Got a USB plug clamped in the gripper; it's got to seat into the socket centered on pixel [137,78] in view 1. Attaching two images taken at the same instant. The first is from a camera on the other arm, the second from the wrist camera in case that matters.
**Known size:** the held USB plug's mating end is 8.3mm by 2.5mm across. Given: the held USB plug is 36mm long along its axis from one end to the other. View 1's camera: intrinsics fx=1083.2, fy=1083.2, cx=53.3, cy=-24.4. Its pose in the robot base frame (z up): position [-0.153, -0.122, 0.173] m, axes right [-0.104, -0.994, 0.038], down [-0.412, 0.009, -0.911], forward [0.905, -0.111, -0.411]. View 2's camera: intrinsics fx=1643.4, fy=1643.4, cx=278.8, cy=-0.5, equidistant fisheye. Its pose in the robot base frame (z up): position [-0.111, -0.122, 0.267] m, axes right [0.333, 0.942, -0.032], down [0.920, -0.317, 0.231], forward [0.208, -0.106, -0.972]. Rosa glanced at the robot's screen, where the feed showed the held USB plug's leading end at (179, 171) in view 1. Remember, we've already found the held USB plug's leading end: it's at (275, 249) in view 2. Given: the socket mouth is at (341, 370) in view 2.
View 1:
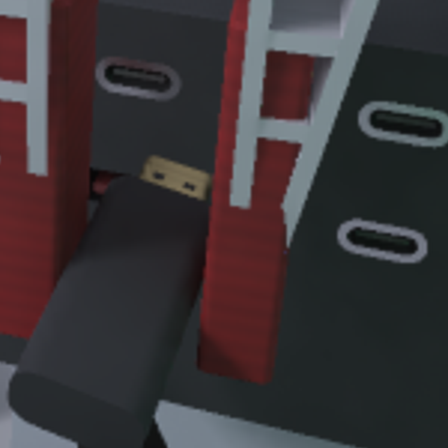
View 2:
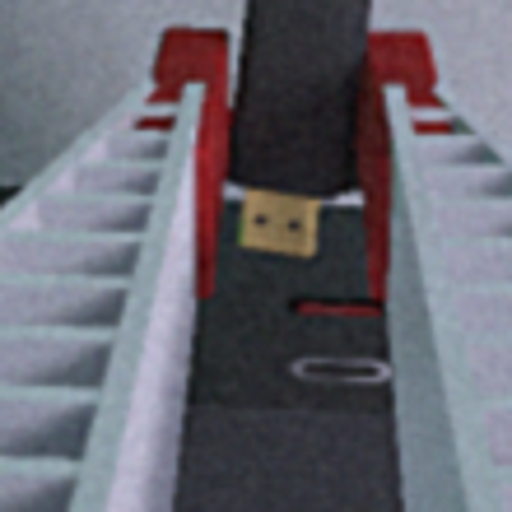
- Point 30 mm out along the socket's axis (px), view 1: (77, 217)
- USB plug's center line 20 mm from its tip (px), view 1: (127, 292)
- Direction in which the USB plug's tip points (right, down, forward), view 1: [0.36, -0.47, 0.81]
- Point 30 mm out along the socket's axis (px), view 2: (356, 106)
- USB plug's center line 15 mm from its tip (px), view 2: (293, 115)
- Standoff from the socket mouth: 12.0 mm
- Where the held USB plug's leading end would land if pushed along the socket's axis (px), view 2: (270, 349)
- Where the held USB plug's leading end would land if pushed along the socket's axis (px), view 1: (196, 119)
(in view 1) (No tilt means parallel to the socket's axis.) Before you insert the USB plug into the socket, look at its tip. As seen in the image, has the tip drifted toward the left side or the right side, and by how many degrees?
The right side, 4 degrees
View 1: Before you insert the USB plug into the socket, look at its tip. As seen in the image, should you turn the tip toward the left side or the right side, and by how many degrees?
The left side, 4 degrees
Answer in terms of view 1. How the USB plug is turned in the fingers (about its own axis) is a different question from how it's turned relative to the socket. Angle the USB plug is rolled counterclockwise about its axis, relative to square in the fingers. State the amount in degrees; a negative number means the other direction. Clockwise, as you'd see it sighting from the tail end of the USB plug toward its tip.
-7
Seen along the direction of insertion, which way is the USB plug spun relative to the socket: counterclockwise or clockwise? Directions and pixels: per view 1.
It's spun clockwise.
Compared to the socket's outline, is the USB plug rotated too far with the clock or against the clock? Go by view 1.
with
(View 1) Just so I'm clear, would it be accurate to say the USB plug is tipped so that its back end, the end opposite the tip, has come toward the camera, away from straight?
No
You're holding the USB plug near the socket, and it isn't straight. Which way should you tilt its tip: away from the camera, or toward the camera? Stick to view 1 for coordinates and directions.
away
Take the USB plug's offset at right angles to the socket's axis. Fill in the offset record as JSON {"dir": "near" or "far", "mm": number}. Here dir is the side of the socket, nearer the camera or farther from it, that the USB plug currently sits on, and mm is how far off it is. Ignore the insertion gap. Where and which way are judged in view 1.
{"dir": "far", "mm": 2.6}
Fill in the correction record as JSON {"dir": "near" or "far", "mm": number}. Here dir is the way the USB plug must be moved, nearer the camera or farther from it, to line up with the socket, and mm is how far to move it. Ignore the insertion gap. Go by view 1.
{"dir": "near", "mm": 2.6}
